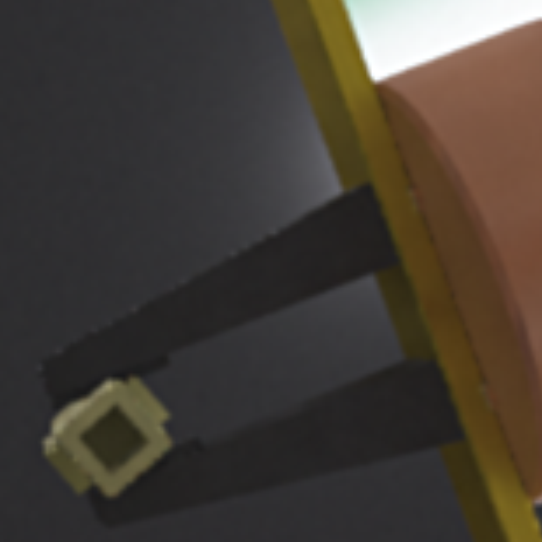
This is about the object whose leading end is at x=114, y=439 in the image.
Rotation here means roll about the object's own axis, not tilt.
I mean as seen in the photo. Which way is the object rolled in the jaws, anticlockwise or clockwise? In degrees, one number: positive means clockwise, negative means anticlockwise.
-19
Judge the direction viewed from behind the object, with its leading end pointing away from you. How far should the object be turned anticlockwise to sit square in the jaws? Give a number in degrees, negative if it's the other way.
+19
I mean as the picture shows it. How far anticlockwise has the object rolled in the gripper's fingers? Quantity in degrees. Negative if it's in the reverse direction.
+19
